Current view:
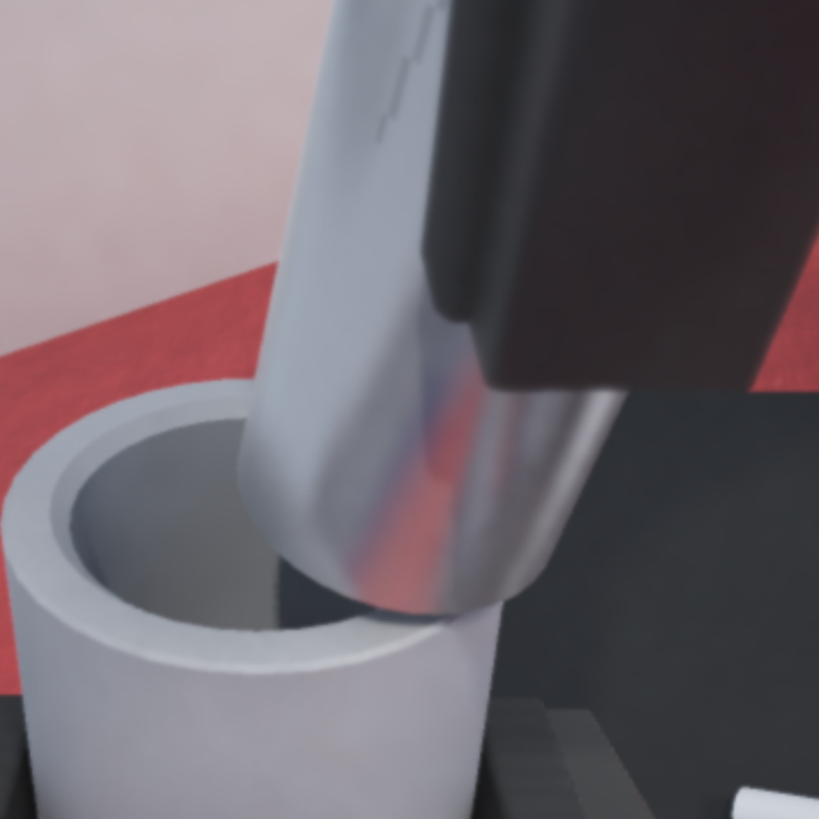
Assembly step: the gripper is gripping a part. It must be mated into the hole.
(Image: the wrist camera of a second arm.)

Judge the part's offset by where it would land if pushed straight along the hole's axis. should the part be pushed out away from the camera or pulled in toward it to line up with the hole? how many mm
pushed out away from the camera, 4 mm
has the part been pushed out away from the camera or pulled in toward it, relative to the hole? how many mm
pulled in toward the camera, 4 mm
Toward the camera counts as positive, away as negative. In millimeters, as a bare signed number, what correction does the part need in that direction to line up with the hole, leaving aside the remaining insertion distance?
-4
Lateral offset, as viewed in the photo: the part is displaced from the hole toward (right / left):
Right
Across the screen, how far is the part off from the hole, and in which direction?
10 mm to the right
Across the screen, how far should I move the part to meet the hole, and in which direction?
10 mm to the left
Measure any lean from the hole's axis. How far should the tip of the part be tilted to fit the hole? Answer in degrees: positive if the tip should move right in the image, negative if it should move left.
+9.6°
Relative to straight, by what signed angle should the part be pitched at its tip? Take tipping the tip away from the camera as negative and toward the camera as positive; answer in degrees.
+9.1°
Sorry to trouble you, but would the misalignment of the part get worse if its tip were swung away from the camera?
Yes
